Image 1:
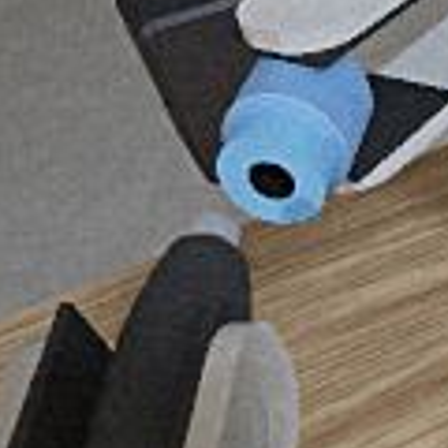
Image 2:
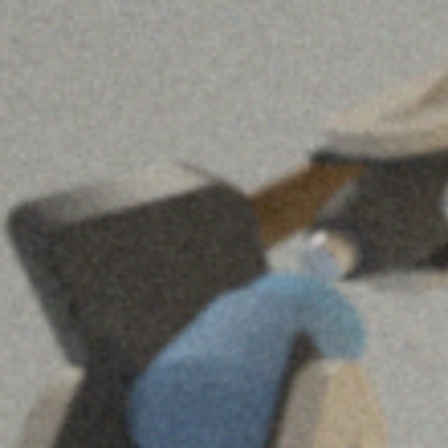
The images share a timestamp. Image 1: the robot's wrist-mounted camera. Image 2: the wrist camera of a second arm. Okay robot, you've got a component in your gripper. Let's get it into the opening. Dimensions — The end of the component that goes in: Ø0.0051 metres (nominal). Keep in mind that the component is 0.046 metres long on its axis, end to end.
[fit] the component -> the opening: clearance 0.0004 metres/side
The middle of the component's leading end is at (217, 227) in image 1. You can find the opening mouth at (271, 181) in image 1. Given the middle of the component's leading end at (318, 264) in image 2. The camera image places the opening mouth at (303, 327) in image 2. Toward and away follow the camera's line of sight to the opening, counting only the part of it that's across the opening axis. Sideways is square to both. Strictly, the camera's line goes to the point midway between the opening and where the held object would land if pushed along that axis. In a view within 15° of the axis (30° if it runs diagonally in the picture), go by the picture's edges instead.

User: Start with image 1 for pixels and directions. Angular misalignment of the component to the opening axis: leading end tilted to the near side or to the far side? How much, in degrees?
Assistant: 7° to the near side
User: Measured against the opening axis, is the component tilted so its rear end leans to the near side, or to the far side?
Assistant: far side
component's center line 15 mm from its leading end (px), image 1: (191, 328)
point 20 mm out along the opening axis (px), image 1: (223, 281)
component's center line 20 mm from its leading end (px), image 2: (396, 212)
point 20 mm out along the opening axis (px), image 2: (357, 257)
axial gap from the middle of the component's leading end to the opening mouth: 12.0 mm
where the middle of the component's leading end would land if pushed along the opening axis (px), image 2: (281, 307)
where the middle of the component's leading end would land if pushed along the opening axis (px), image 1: (247, 170)
